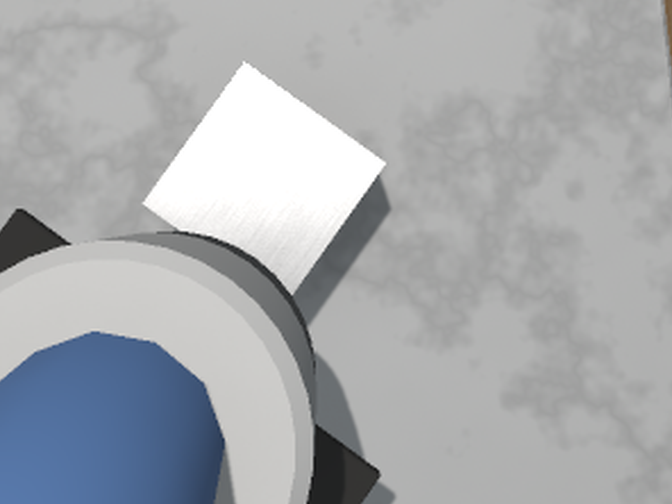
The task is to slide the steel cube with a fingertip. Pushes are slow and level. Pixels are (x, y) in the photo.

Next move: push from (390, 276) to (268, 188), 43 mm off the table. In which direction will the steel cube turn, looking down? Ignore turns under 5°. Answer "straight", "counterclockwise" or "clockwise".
straight
